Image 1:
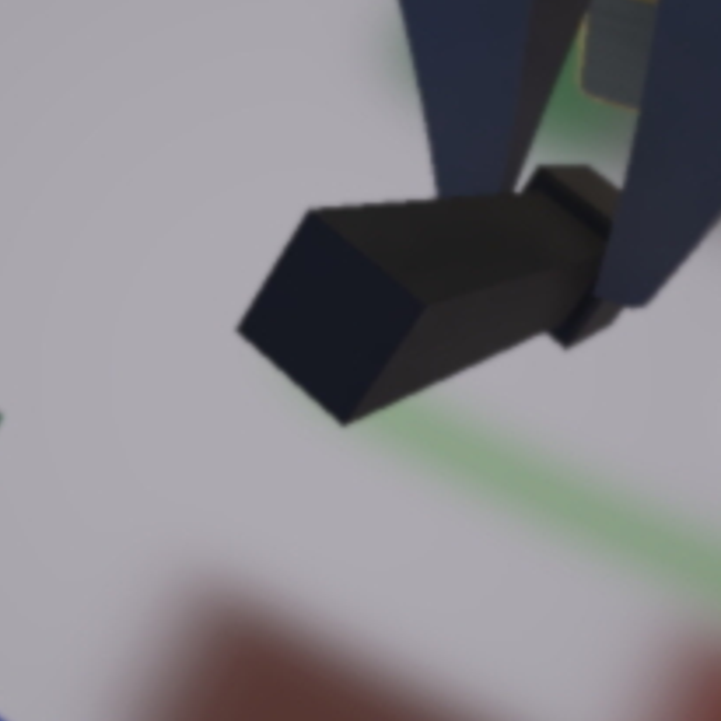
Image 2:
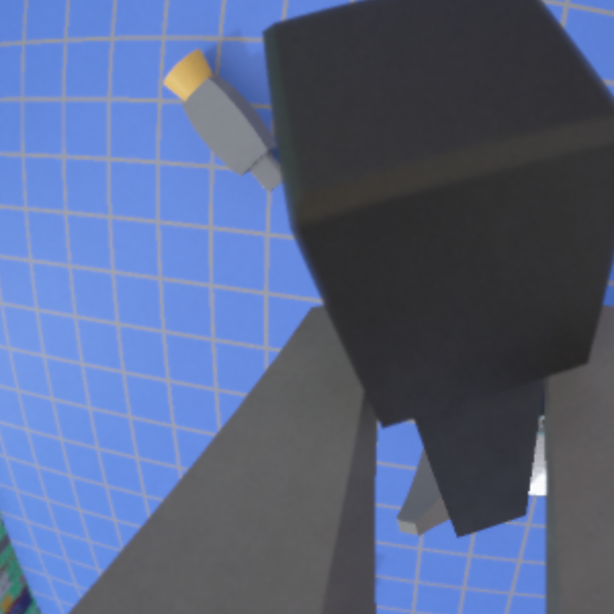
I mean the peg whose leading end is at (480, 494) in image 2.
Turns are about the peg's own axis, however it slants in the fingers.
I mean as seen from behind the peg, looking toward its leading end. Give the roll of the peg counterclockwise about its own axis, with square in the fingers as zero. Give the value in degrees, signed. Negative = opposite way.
+19

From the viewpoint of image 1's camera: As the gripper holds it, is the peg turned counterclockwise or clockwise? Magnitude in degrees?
clockwise, 19 deg

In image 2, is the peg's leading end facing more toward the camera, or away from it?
away

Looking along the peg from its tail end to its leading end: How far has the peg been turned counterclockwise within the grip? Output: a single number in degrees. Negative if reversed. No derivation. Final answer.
+19
